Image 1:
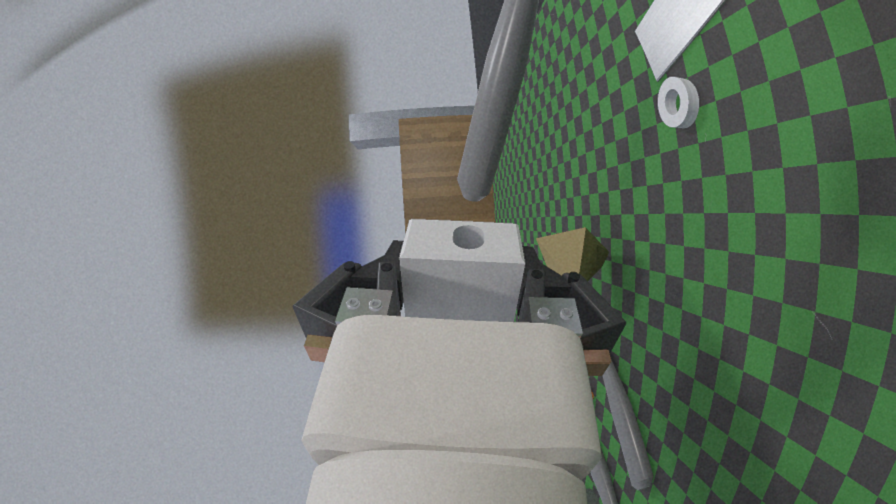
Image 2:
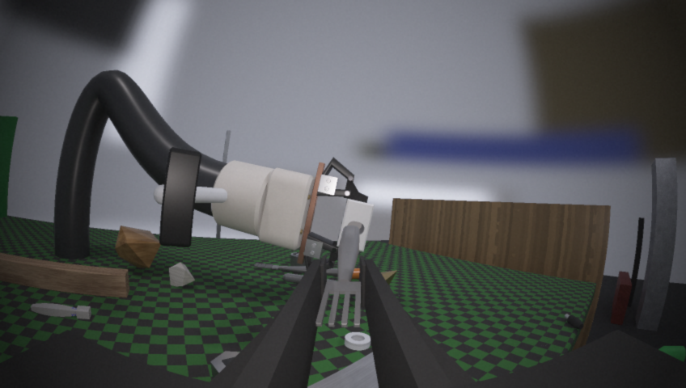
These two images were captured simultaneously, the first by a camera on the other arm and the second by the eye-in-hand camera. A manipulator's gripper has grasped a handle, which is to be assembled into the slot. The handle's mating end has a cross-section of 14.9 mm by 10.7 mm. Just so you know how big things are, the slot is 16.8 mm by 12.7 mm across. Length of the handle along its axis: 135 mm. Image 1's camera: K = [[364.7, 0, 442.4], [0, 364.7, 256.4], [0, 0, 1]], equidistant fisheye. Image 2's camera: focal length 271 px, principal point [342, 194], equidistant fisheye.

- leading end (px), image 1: [471, 194]
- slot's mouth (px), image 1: [468, 236]
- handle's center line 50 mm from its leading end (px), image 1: [507, 56]
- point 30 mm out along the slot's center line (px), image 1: [472, 167]
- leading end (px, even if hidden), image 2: [351, 230]
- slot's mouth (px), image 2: [355, 228]
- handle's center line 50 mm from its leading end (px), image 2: [348, 251]
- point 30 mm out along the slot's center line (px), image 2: [357, 232]
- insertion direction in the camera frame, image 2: [0.00, 0.00, 1.00]
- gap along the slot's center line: 22 mm
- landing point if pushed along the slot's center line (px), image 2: [350, 227]
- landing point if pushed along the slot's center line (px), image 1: [468, 243]

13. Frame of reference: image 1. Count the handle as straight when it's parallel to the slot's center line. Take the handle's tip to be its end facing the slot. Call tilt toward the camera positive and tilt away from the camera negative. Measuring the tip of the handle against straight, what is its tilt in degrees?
-2°

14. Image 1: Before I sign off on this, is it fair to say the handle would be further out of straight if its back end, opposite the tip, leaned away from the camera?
No

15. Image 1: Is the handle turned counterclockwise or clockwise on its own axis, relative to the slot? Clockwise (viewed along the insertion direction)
counterclockwise

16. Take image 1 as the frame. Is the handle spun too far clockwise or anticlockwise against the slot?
anticlockwise

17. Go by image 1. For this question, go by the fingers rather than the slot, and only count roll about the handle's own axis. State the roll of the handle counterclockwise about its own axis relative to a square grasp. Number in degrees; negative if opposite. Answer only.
2

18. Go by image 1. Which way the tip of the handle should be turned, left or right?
It should be turned to the right.

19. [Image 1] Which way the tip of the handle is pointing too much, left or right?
It points too much to the left.

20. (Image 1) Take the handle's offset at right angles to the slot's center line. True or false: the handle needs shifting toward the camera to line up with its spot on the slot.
False

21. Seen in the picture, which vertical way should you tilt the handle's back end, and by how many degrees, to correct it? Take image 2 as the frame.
Up, 10°

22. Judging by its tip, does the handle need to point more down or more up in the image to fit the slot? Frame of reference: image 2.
down
